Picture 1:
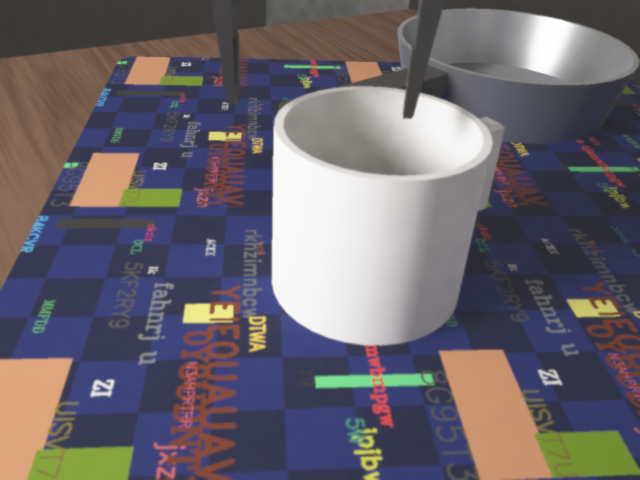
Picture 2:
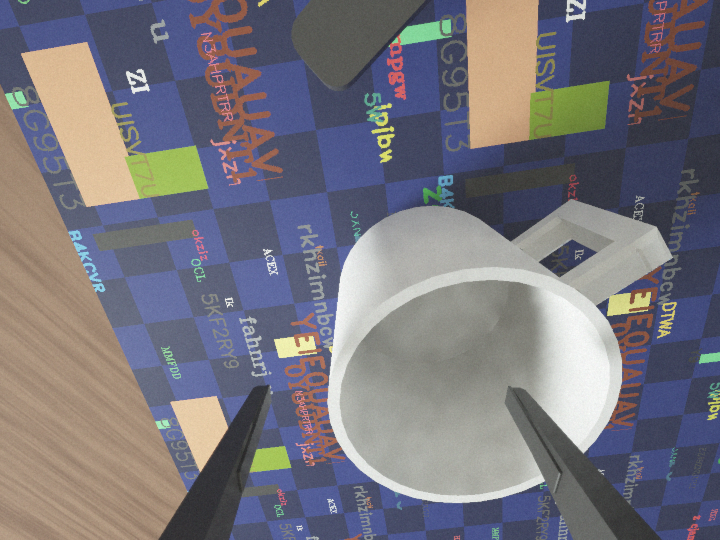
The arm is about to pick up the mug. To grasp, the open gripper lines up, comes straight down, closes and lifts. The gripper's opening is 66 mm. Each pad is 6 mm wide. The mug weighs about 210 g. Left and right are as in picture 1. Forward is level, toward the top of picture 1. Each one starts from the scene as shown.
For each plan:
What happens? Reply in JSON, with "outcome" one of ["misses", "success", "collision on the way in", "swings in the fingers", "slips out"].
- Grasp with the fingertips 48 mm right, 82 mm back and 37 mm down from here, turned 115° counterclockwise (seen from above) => {"outcome": "collision on the way in"}
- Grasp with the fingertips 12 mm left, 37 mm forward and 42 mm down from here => {"outcome": "collision on the way in"}
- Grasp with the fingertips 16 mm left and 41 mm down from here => {"outcome": "success"}
